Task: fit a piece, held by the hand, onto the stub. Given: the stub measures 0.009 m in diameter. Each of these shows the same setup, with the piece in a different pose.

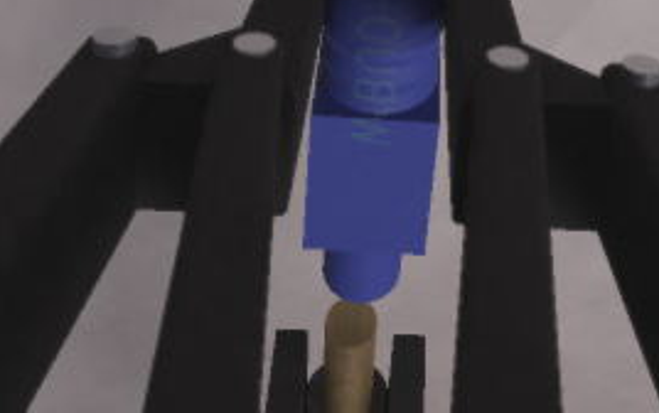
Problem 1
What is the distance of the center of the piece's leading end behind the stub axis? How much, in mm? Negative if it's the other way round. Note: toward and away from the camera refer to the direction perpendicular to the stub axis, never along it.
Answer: 2.4

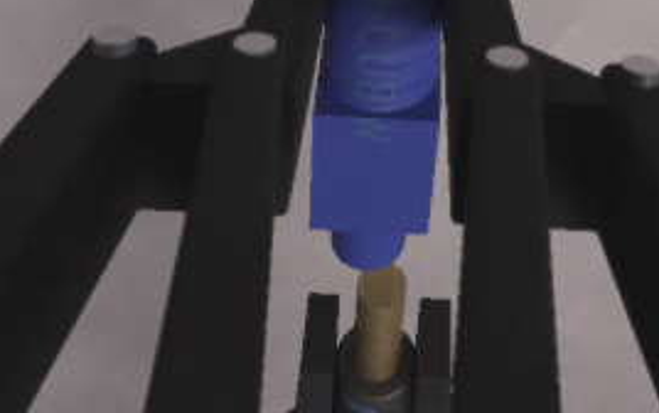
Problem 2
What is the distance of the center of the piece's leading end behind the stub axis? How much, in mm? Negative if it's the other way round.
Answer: 0.0

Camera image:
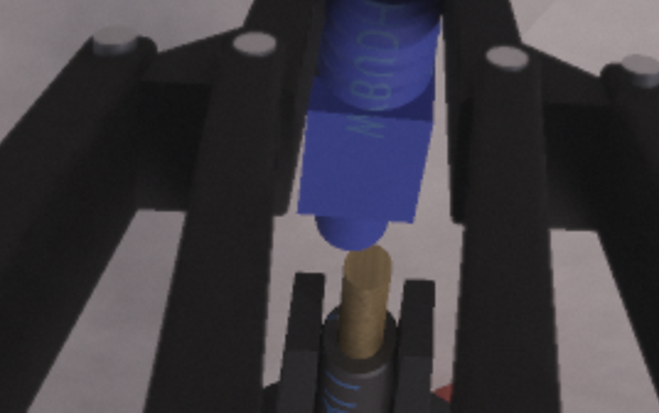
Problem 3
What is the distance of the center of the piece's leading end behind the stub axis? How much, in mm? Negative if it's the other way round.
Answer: 0.1

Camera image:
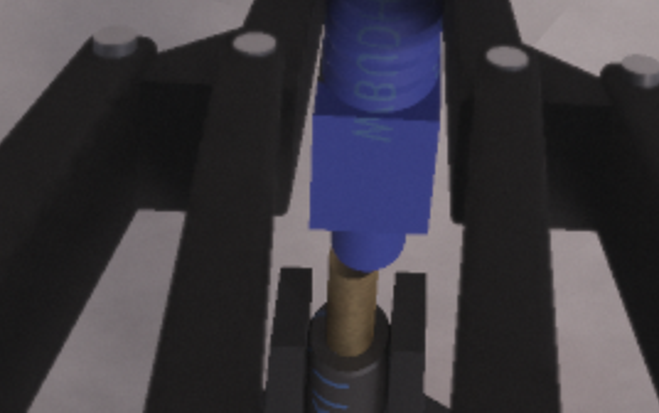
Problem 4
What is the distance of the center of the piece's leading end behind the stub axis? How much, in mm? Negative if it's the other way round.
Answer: 0.8

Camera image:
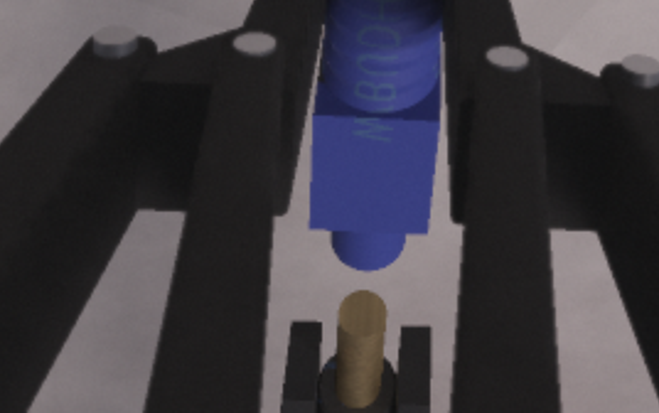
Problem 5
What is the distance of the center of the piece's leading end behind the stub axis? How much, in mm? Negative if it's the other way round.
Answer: 0.0

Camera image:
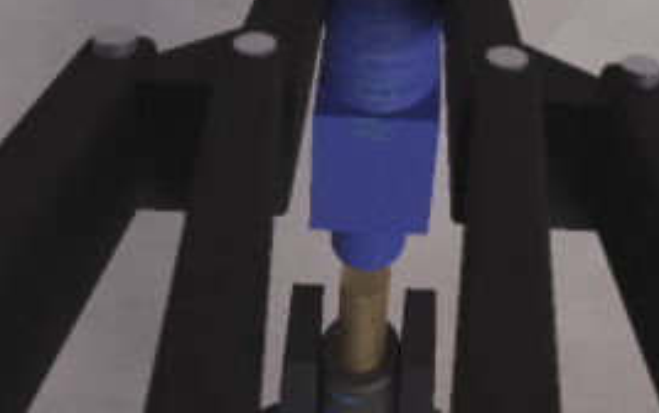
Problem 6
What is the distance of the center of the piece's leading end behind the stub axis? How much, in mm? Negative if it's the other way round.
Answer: 0.0

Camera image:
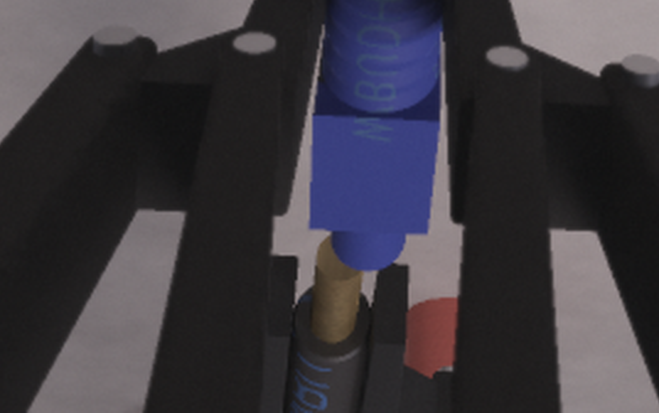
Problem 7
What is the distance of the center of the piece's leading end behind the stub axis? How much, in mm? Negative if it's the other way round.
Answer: -1.8

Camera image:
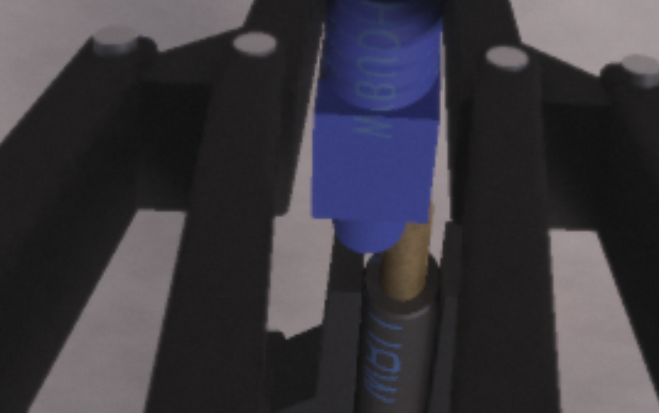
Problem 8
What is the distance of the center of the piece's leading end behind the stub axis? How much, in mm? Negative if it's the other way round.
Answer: -5.6
